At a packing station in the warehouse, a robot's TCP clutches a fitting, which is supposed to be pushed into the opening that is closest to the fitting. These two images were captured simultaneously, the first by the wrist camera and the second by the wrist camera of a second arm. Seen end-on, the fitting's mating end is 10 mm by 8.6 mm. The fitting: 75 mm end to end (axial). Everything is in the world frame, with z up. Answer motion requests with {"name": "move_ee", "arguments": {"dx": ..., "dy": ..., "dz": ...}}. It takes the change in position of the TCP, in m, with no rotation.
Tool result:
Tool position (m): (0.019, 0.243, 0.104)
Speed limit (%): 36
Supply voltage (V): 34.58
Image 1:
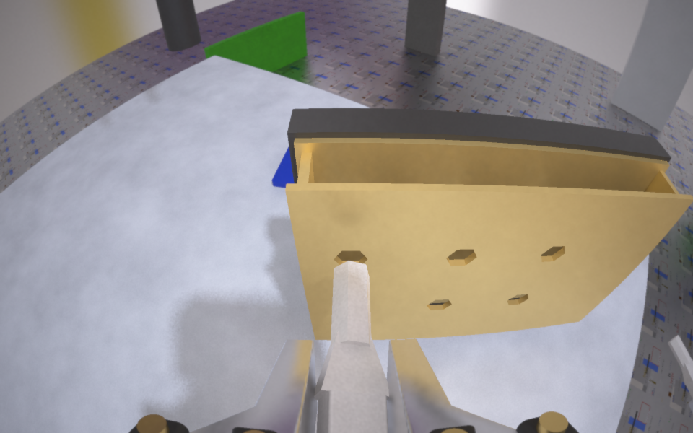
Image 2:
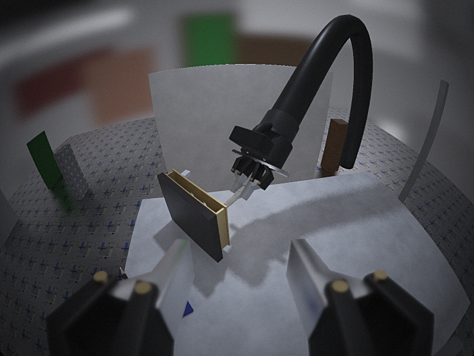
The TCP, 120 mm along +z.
{"name": "move_ee", "arguments": {"dx": 0.000, "dy": 0.000, "dz": 0.120}}

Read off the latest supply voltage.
34.58 V
